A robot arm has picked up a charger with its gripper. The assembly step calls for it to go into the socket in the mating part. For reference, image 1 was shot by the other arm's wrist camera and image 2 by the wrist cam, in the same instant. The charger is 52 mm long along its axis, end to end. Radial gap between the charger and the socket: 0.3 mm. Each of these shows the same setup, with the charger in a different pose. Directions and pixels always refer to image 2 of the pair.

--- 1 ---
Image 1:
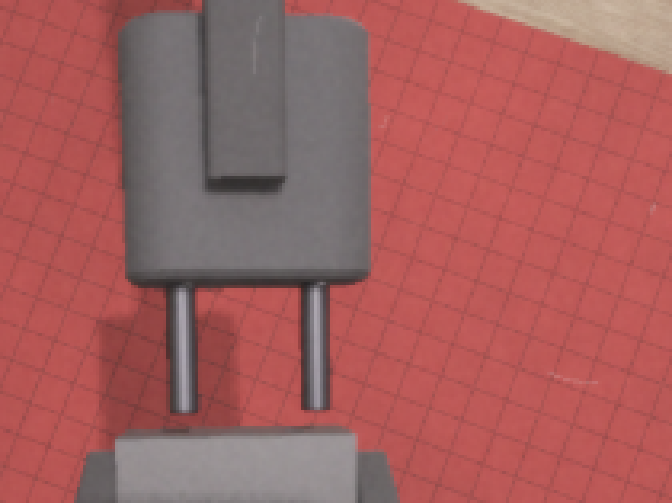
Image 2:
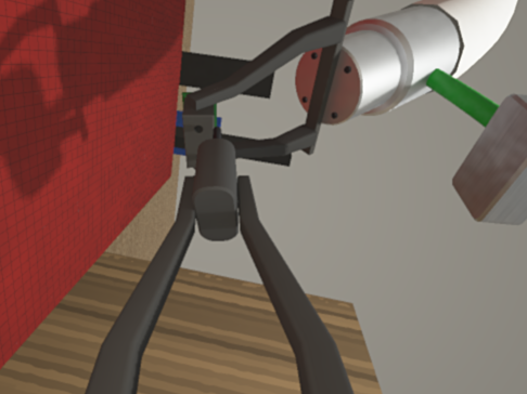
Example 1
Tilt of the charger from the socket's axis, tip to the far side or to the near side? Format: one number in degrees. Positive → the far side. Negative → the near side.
0
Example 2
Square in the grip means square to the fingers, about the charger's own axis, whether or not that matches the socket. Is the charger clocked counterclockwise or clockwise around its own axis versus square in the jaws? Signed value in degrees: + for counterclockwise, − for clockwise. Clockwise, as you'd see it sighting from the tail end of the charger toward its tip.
5
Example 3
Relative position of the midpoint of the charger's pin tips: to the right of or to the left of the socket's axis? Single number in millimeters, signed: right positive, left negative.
10.7
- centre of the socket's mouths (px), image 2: (199, 143)

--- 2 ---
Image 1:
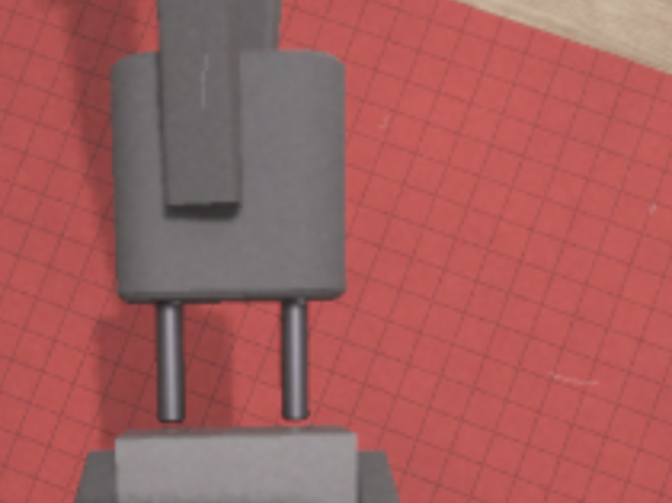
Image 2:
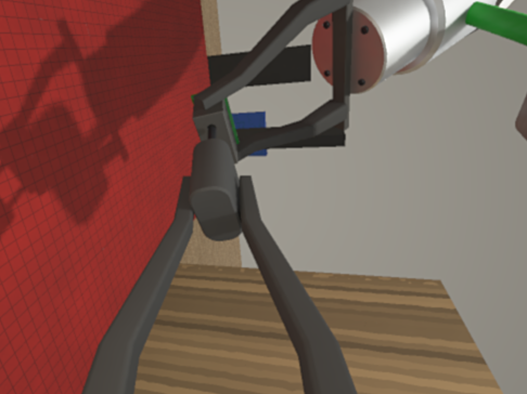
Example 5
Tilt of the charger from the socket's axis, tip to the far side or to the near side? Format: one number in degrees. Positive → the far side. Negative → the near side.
0
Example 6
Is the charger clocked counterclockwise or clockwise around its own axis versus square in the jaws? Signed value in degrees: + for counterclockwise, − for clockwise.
14
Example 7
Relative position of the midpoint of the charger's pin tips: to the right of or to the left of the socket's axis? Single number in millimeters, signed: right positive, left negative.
0.2
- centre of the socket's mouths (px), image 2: (216, 142)

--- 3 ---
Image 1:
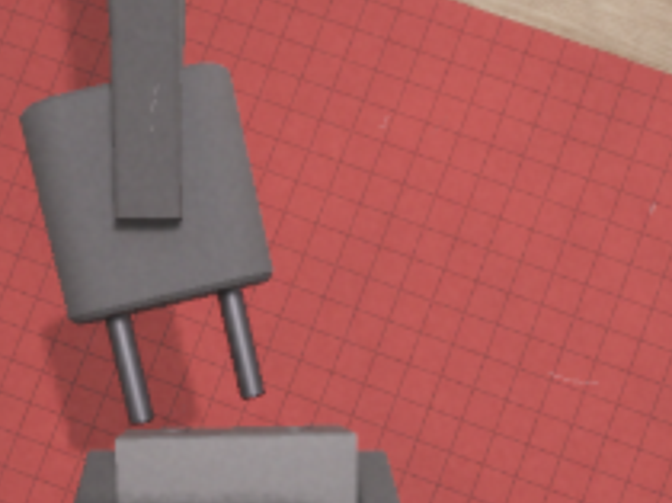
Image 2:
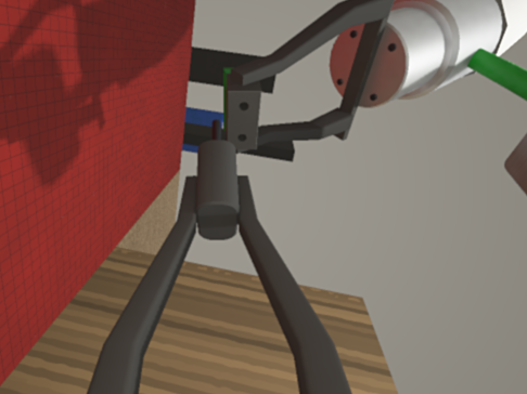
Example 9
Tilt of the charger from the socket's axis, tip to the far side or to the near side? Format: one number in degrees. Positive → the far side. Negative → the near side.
-12
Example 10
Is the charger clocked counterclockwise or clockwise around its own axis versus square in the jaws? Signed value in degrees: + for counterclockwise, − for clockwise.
0
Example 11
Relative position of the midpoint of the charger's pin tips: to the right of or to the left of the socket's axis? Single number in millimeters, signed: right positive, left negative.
-14.0
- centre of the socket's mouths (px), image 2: (242, 122)

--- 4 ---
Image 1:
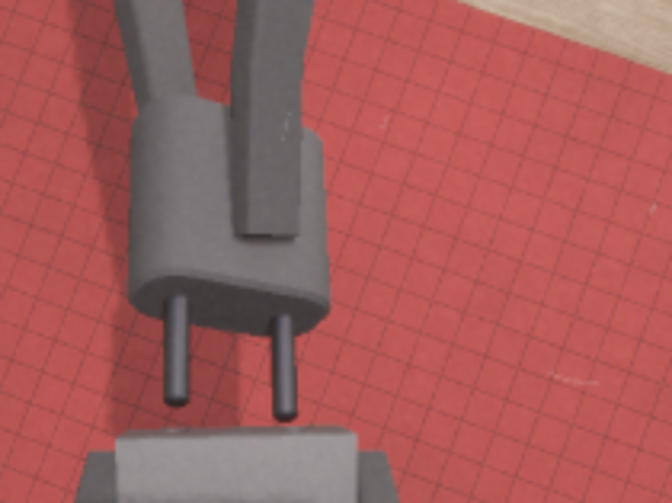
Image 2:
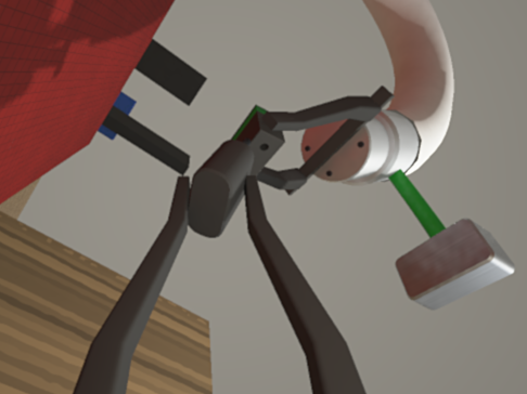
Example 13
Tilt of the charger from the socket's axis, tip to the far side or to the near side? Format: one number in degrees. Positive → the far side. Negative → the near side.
17
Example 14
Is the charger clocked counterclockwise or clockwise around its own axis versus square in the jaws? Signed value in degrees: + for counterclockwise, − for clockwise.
-11
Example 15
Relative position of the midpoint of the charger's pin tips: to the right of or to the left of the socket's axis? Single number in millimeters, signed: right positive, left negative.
-5.9
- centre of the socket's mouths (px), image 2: (254, 159)

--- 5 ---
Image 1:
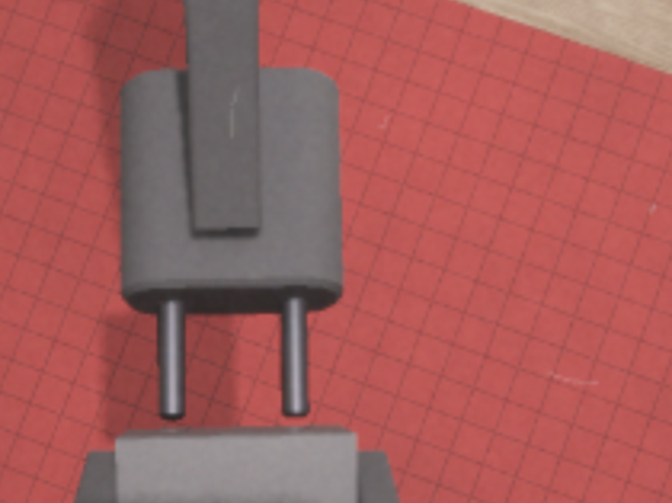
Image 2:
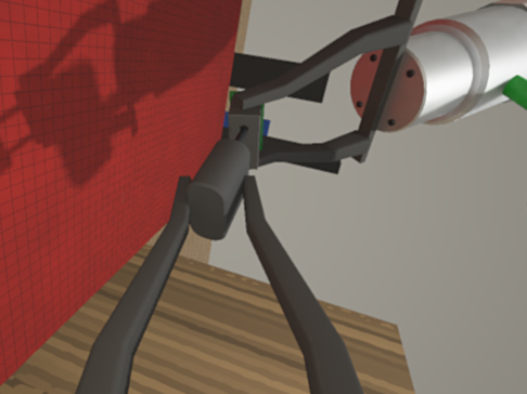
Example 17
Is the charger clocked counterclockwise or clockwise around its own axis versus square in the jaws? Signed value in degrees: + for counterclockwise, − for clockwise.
0
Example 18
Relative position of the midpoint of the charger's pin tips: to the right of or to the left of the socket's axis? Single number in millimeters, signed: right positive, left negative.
0.0
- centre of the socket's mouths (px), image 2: (243, 144)
